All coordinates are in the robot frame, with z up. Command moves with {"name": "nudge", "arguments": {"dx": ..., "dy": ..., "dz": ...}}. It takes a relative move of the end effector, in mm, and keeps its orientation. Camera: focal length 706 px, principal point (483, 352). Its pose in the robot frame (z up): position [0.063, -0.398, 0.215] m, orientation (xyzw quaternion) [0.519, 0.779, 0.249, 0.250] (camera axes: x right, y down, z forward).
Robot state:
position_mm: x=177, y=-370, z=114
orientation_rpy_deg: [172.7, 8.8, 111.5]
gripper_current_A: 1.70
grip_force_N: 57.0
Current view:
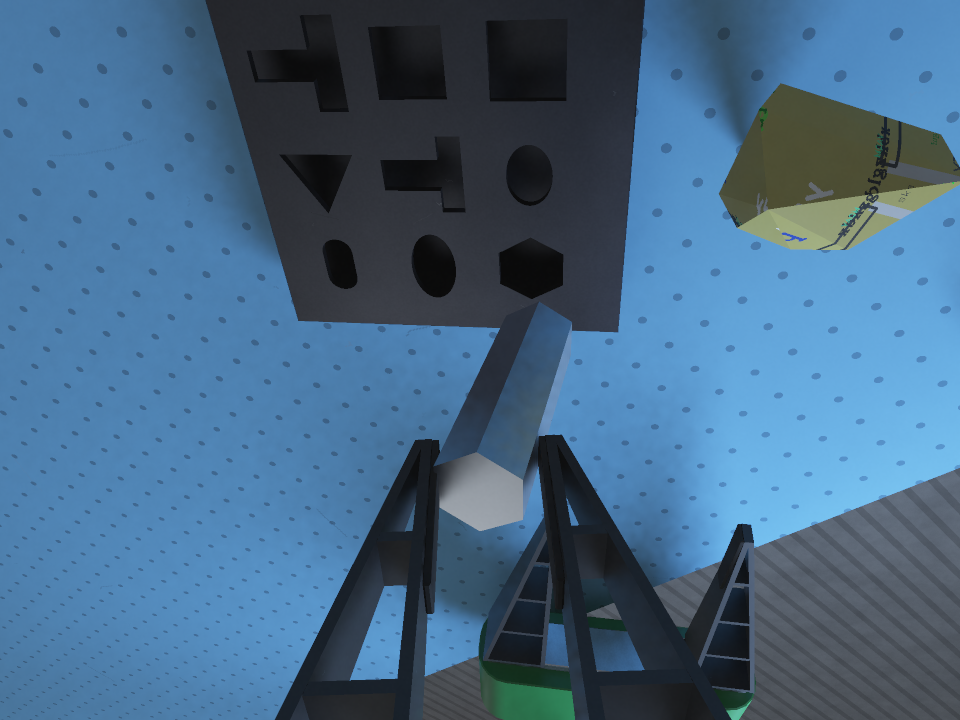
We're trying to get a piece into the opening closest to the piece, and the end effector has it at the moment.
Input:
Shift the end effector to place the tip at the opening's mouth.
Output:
{"name": "nudge", "arguments": {"dx": 10, "dy": -2, "dz": -45}}
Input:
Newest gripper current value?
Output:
1.70 A
